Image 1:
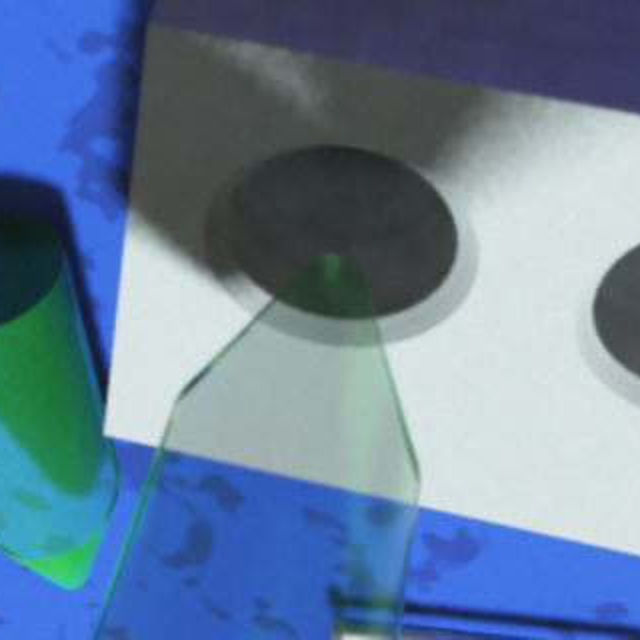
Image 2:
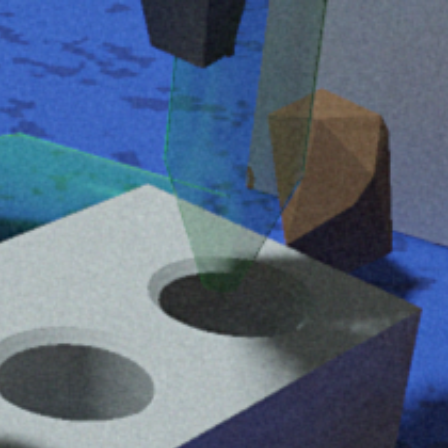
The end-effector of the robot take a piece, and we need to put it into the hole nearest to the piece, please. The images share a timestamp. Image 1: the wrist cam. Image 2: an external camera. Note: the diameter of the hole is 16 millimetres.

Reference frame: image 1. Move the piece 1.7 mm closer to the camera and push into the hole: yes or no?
No. Tilt the piece's rear end 7 deg right and 5 deg closer to the camera, pivoting on its tip. Then make that move, and guide it straight in.

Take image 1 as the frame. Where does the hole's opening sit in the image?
(338, 250)

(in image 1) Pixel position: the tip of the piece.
(336, 273)

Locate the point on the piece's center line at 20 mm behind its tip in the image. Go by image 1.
(266, 555)

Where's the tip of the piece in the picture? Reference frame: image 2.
(219, 286)

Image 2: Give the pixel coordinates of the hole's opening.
(232, 295)

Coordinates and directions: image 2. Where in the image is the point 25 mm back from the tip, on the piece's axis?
(246, 58)

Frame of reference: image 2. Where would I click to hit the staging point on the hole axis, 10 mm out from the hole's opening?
(243, 212)

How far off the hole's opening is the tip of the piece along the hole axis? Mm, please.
0.4 mm

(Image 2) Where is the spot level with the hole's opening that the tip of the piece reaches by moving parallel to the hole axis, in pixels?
(219, 290)

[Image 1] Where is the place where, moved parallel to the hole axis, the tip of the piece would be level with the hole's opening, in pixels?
(336, 268)
